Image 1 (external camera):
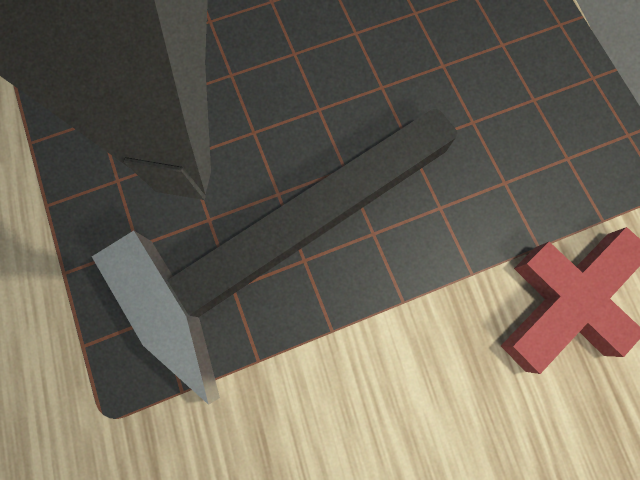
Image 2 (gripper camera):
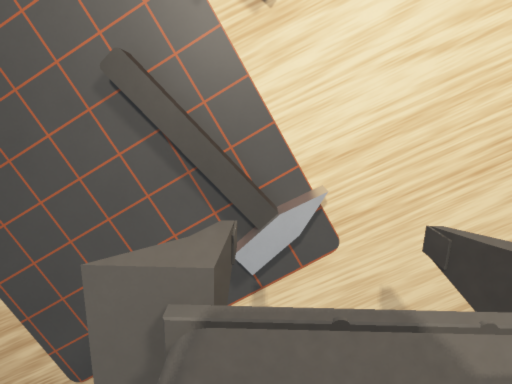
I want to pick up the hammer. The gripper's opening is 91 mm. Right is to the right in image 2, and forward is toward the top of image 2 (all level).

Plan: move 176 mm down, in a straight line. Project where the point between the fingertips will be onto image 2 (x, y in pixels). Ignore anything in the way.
[291, 172]

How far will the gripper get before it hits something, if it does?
About 126 mm
